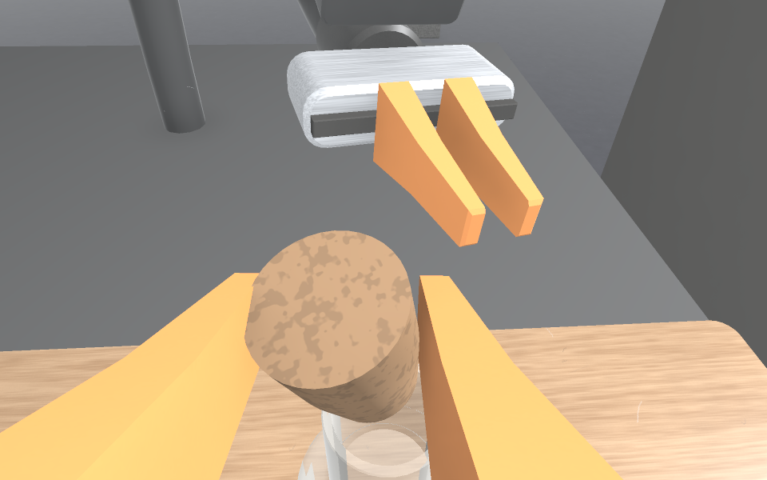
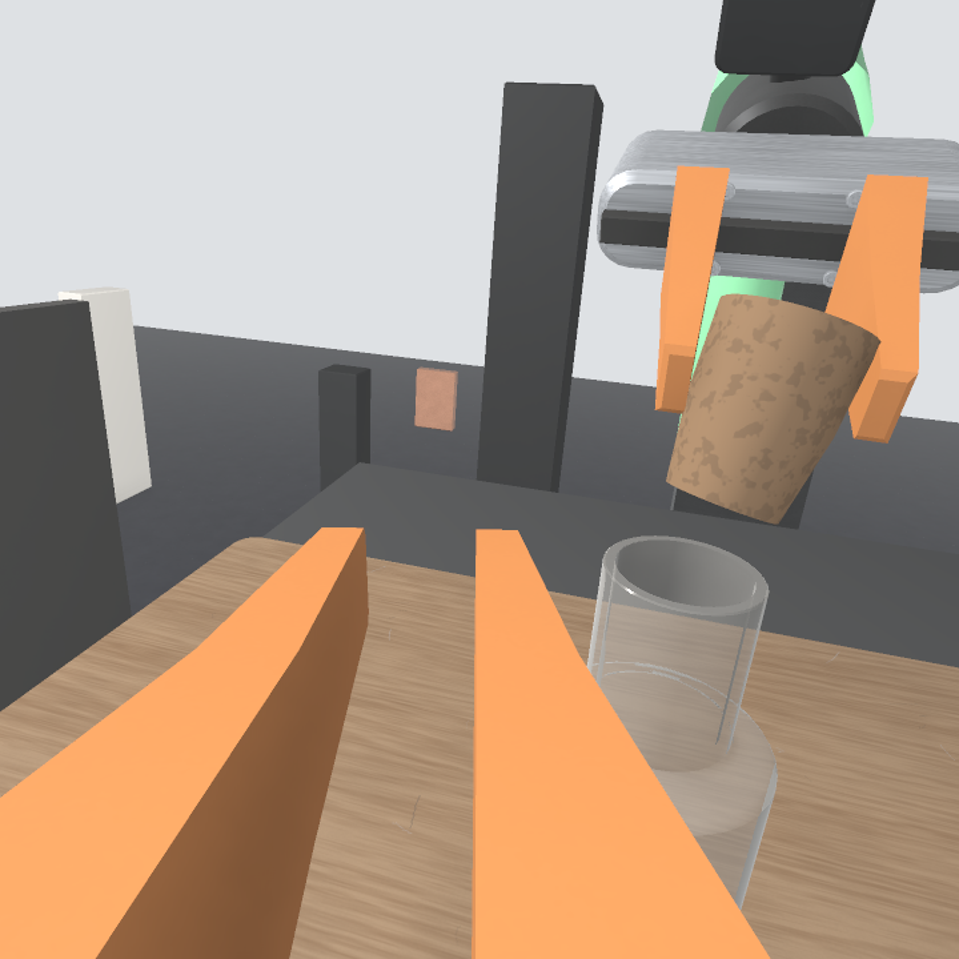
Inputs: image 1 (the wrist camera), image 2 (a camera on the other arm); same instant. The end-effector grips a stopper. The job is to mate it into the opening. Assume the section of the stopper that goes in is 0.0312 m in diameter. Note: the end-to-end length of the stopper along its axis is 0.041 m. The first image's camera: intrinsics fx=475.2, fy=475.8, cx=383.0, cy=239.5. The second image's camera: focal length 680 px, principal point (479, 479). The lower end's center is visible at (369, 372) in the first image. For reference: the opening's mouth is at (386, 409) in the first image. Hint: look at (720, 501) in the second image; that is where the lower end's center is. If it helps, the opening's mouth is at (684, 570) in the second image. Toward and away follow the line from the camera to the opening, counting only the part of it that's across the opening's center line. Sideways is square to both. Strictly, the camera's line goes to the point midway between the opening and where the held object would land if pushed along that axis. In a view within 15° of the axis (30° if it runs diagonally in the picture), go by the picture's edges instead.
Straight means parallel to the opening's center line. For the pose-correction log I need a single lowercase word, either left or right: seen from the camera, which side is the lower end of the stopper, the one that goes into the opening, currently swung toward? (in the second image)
left

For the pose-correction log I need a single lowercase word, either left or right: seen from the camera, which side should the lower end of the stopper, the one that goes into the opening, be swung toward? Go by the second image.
right

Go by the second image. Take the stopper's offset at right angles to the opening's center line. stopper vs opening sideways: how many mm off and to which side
4.7 mm, right

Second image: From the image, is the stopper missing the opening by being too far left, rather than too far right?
No

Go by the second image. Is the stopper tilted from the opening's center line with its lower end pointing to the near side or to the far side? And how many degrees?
16° to the near side

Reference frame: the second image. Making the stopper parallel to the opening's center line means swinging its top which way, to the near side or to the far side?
near side

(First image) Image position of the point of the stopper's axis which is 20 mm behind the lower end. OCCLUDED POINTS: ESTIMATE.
(351, 343)

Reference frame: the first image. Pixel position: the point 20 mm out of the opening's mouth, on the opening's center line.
(388, 368)

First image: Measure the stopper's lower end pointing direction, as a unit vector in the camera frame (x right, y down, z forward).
[0.19, 0.55, 0.81]

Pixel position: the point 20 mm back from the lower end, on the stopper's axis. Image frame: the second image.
(756, 415)

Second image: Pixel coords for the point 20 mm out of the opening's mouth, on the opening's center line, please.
(699, 490)

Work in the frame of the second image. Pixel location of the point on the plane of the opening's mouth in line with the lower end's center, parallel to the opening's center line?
(705, 574)

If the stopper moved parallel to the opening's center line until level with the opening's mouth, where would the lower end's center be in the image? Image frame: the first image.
(370, 409)

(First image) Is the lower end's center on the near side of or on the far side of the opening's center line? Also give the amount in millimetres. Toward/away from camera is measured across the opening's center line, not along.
0.1 mm to the near side
